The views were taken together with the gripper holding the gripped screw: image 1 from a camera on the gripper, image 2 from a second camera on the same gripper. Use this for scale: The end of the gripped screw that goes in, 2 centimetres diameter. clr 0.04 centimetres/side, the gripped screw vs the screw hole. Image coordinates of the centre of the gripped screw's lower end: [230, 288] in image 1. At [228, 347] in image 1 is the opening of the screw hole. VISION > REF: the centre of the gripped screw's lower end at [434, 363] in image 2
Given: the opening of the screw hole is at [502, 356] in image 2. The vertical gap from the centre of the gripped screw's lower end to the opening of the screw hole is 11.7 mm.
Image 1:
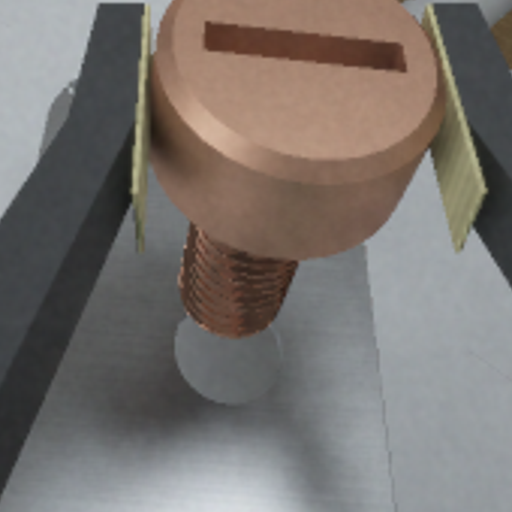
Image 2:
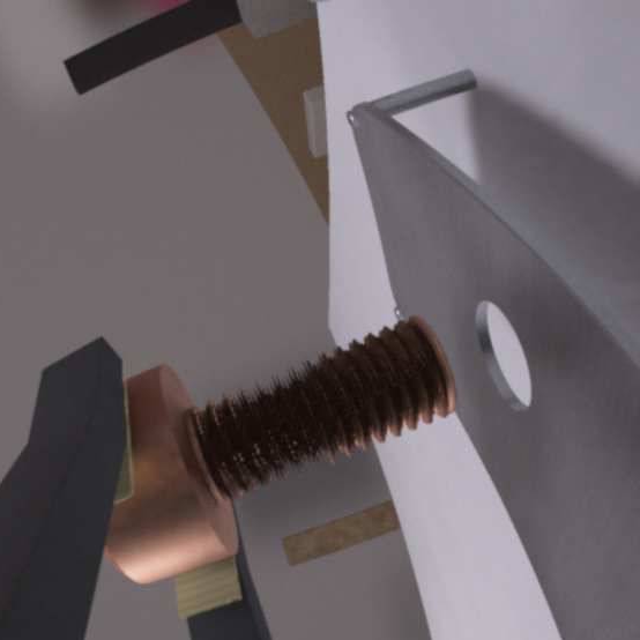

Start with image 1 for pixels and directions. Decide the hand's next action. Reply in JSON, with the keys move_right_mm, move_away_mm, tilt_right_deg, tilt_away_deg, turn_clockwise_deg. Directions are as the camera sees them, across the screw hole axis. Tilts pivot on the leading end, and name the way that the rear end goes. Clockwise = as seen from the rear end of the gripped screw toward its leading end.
{"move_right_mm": 2.8, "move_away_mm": -5.1, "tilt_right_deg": 0, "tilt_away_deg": 2, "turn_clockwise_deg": 0}
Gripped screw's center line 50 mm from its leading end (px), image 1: [280, 125]
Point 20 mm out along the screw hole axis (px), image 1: [244, 296]
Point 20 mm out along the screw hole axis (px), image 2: [406, 396]
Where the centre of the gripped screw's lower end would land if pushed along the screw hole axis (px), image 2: [487, 341]
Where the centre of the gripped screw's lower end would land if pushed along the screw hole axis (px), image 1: [222, 317]
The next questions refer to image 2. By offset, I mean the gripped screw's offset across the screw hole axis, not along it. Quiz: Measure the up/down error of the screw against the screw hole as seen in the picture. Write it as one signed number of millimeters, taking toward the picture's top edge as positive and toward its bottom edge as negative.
+3.5 mm
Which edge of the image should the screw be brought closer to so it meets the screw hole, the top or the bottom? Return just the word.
bottom
